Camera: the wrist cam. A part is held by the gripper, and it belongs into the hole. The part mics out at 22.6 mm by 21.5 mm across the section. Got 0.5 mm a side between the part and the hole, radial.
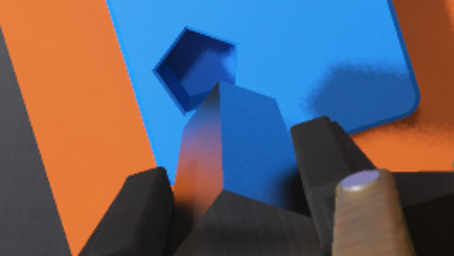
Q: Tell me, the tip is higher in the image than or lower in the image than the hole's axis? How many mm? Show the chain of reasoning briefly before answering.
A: Tip at x=234, y=127, hole at x=200, y=71
Gap along the axis ≈ 36.7 mm
Pushed straight in, it lands at x=233, y=96
Its miss has a component of 25.3 px toward the bottom of the picture
Scale that way ≈ 3.54 px/mm
Offset = 25.3 / 3.54 = 7.1 mm
=> Lower, 7.1 mm

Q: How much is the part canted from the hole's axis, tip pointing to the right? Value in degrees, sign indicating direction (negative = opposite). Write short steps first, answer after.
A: Tip at x=234, y=127
50 mm back along its center line: x=241, y=200
If it were straight, that would be at x=235, y=198
The difference has a component of 5.8 px to the right
At about 5.87 px/mm, that's 5.8 / 5.87 = 1.0 mm
Its back end leans asin(1.0 / 50) = 1° that way, so its tip points to the left
=> -1

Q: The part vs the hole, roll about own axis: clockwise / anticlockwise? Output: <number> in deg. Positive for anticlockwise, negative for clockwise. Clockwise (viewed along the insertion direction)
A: 0

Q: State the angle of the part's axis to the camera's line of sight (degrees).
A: 14°

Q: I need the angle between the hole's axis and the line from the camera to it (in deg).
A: 10°

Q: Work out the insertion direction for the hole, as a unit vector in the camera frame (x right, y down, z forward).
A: [-0.02, -0.01, 1.00]

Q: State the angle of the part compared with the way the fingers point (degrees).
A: 2°

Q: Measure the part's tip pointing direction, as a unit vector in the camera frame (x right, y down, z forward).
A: [-0.04, -0.01, 1.00]

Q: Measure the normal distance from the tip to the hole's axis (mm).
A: 11.8 mm
